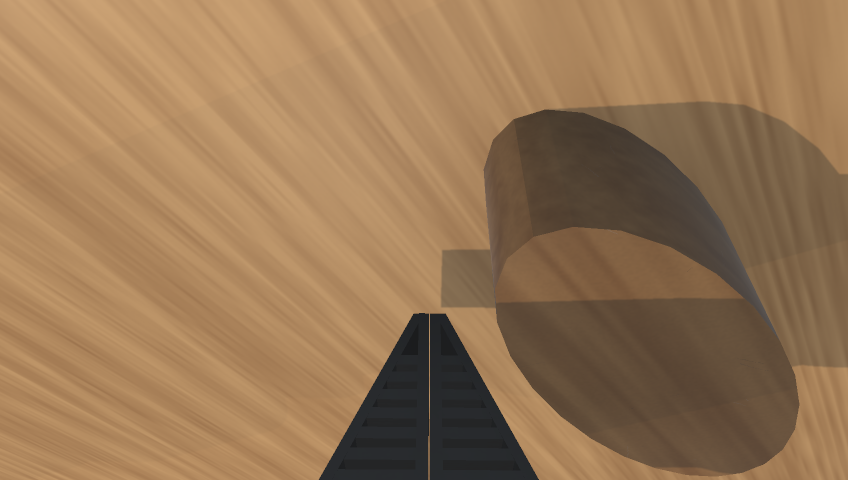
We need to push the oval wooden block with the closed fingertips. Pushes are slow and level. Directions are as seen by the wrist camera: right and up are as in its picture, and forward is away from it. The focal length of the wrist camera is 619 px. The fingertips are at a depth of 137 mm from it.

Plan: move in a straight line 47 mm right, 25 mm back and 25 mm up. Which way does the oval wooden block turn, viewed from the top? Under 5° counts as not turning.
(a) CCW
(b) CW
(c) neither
b

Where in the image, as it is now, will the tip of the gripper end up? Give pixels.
(693, 218)

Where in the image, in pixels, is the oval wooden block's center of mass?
(642, 317)
